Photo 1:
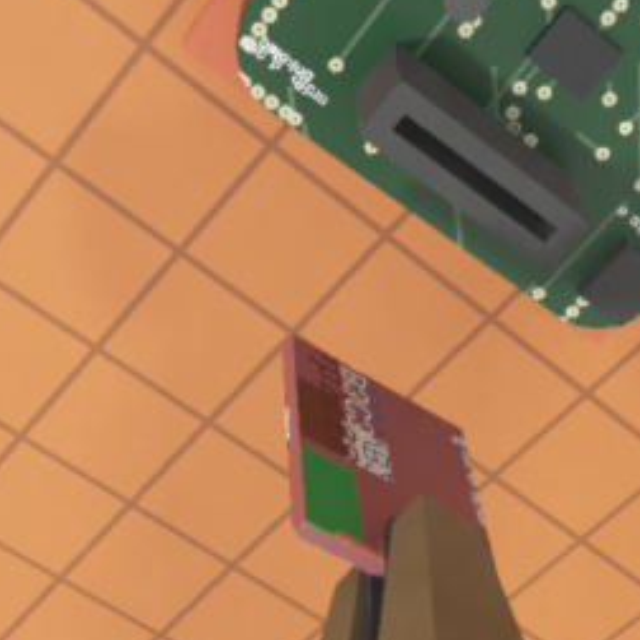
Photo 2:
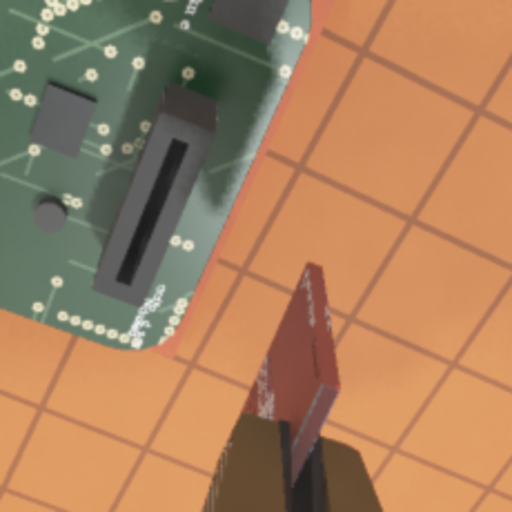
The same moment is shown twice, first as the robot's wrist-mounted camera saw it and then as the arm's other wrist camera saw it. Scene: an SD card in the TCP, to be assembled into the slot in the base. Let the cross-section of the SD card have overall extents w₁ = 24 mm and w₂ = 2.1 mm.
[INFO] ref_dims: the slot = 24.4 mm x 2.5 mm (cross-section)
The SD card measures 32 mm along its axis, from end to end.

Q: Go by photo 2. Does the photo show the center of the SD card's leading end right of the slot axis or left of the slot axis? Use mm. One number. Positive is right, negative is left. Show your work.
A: Leading end at (280, 341), slot at (150, 214)
Gap along the axis ≈ 21.3 mm
Pushed straight in, it lands at (277, 268)
Its miss has a component of 130.8 px right
Scale that way ≈ 6.81 px/mm
Offset = 130.8 / 6.81 = 19.2 mm
=> 19.2
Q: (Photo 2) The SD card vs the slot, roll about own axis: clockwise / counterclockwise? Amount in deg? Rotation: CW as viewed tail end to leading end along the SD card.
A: 2° counterclockwise
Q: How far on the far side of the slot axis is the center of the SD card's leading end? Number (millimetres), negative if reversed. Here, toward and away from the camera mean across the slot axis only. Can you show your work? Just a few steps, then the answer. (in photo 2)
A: Photo 2: leading end at (280, 341), slot at (150, 214)
Photo 1: leading end at (374, 388), slot at (477, 180)
Let g be the gap along the axis, d the offset away from photo 2's camera, and s the offset to the right in photo 2
s ≈ 19.2 mm
In photo 2 it looks 12.7 mm out along the axis: 0.41 g + 0.9 d - 0.13 s = 12.7
In photo 1 it looks 19.2 mm out along the axis: 0.42 g - 0.54 d + 0.73 s = 19.2
Solving: g = 21.5 mm, d = 7.1 mm
=> 7.1
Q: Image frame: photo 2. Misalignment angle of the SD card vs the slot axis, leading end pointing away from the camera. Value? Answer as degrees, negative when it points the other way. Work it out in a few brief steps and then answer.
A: If it were straight, the SD card would be seen about 30° from end-on
It's seen about 27° from end-on
Its tail end leans 30 - 27 = 3° towards the camera, so its leading end points away from the camera
=> 3
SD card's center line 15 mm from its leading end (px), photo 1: (387, 469)
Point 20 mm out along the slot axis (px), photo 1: (496, 257)
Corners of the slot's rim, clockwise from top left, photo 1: (404, 113), (558, 228), (544, 243), (391, 130)
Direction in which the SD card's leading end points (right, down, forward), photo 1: [-0.08, -0.60, 0.80]
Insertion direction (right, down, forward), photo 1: [-0.03, -0.58, 0.81]
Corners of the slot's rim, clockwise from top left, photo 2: (172, 137), (189, 144), (130, 286), (114, 280)
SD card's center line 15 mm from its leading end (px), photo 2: (283, 398)
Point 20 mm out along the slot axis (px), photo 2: (137, 277)
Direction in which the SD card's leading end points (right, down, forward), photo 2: [0.00, -0.47, 0.88]
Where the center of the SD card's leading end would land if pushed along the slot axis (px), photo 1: (368, 297)
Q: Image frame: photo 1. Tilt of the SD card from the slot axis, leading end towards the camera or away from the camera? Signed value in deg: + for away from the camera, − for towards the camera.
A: -2
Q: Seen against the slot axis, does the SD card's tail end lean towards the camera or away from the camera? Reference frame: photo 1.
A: Away
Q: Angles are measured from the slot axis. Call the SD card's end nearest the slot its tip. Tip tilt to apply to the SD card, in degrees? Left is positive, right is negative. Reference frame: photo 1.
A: -3°
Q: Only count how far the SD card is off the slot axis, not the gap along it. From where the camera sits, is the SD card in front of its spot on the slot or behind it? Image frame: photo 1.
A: behind
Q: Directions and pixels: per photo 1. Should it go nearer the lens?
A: Yes
